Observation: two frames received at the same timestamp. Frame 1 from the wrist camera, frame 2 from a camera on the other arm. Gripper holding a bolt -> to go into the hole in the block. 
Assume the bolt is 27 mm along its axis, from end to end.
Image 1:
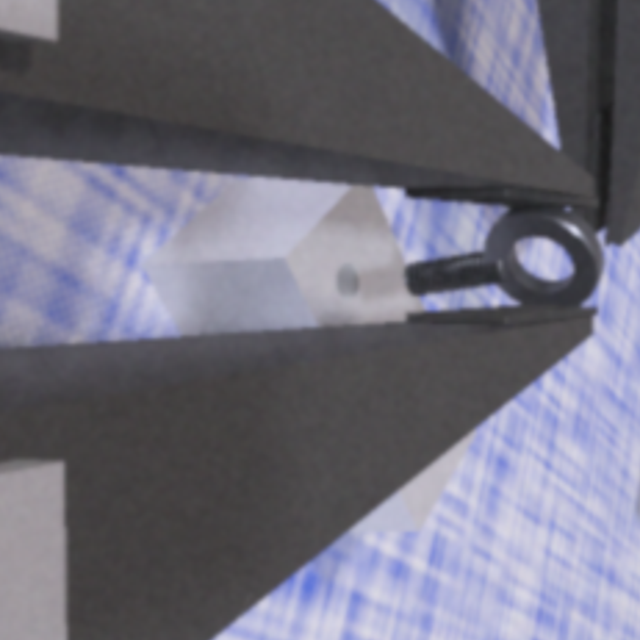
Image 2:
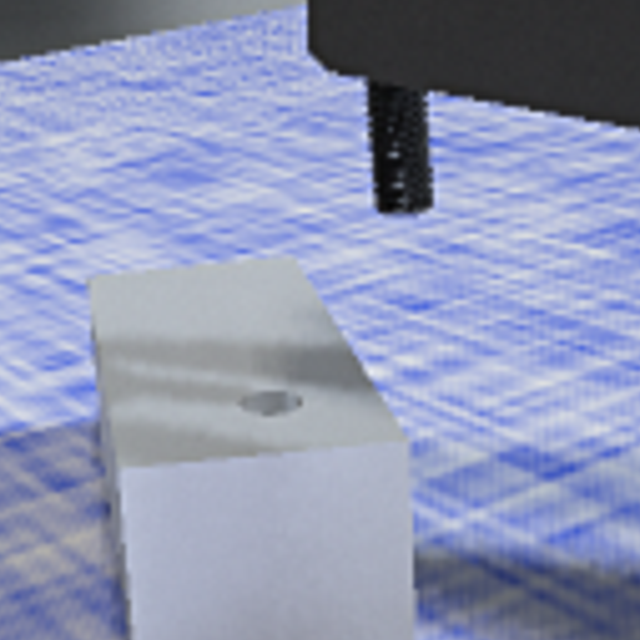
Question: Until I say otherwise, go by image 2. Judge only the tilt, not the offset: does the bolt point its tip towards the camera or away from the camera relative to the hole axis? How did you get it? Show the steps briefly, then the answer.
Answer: If it were straight, the bolt would be seen about 74° from end-on
It's seen about 69° from end-on
Its back end leans 74 - 69 = 5° towards the camera, so its tip points away from the camera
Answer: away
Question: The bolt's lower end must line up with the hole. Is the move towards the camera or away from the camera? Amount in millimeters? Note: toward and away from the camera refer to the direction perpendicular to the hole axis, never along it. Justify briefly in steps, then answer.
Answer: Image 2: tip at x=404, y=206, hole at x=271, y=403
Image 1: tip at x=413, y=279, hole at x=347, y=282
Let g be the gap along the axis, d the offset away from image 2's camera, and s the offset to the right in image 2
s ≈ 11.9 mm
In image 2 it looks 15.4 mm out along the axis: 0.92 g + 0.38 d - 0.02 s = 15.4
In image 1 it looks 0.1 mm across the axis (down is positive): 0.92 d + 0.38 s = 0.1
Solving: g = 19.0 mm, d = -4.8 mm
Answer: away, 4.8 mm
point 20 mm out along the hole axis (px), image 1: x=468, y=277
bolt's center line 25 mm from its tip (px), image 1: x=581, y=253
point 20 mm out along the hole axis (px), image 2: x=258, y=187
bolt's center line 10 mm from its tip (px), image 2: x=395, y=88
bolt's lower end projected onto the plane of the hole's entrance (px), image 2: x=410, y=421
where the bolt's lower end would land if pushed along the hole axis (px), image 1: x=291, y=284
